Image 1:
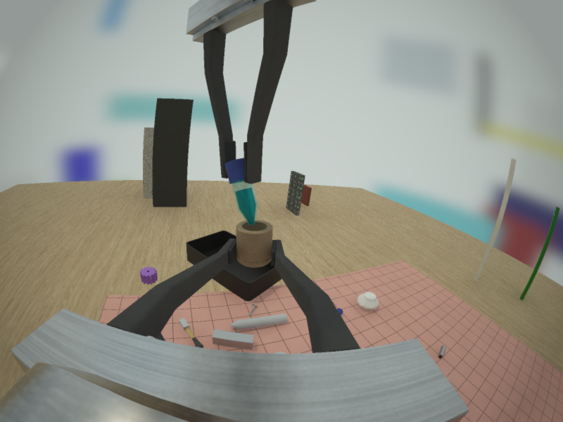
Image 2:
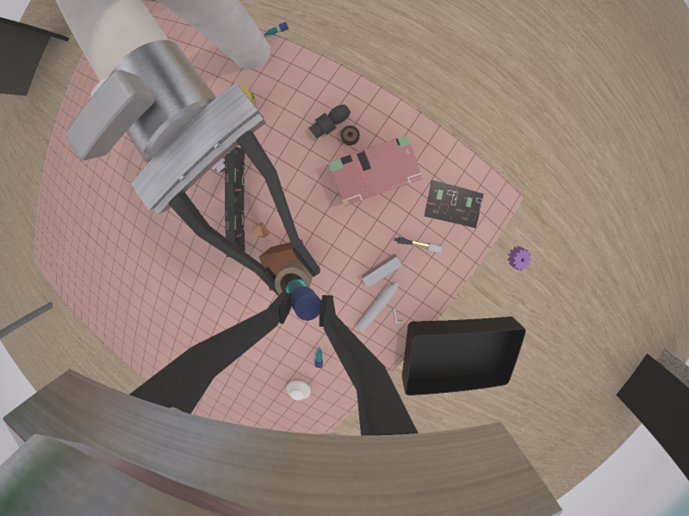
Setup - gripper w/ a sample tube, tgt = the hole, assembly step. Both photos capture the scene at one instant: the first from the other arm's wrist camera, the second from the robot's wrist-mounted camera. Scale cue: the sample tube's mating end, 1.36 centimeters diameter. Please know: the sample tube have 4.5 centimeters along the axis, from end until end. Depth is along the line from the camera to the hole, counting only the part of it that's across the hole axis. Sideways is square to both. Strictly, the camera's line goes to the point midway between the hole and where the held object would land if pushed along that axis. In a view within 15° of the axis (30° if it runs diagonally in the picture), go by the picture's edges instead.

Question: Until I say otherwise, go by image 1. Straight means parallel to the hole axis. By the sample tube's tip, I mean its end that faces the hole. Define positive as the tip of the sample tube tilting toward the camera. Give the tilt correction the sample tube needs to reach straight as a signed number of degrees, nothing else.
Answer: -14
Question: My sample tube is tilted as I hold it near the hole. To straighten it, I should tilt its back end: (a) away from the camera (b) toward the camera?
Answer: b
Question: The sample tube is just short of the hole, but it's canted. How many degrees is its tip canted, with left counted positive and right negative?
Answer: -15°
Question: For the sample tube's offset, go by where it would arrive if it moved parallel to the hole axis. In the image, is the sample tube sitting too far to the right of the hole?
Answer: No
